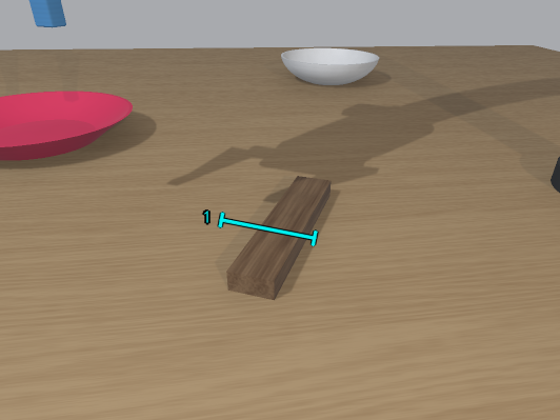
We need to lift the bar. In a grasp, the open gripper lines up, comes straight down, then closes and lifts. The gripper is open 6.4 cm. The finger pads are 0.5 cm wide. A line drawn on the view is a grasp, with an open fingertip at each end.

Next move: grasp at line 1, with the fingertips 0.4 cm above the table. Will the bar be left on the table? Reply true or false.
false
